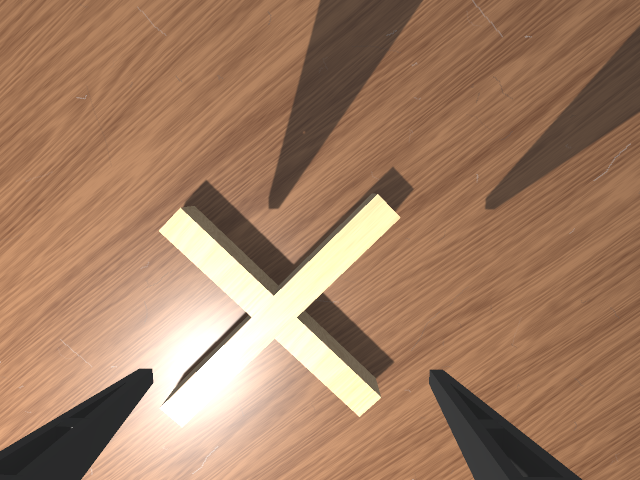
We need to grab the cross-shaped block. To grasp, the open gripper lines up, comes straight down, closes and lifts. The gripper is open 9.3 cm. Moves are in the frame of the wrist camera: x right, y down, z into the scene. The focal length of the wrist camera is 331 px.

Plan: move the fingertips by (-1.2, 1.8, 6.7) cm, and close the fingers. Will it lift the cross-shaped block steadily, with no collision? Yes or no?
Yes

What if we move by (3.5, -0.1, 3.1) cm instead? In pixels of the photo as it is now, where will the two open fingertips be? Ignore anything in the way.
(270, 344) and (486, 345)

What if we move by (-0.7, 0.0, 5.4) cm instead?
(192, 331) and (378, 332)

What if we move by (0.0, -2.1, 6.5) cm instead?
(214, 285) and (388, 285)

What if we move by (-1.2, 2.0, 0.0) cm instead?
(116, 433) and (392, 434)

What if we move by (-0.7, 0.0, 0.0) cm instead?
(130, 375) and (407, 376)

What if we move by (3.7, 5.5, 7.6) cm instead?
(286, 417) and (451, 418)
